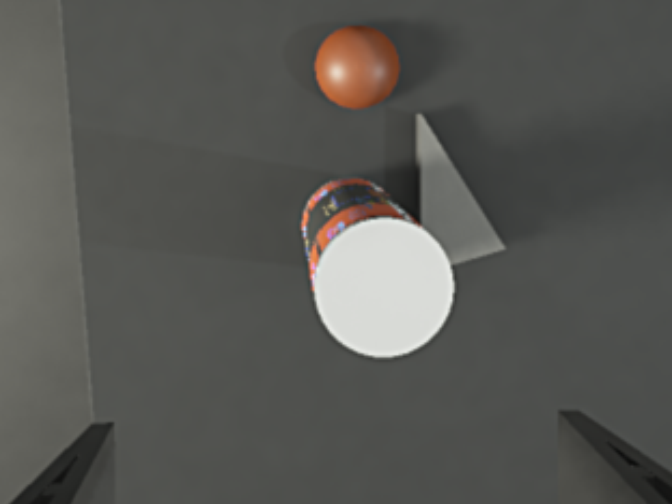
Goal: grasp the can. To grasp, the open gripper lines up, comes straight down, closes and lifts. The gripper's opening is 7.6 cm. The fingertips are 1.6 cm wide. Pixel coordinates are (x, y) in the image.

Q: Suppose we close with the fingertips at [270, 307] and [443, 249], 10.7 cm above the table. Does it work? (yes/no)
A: yes
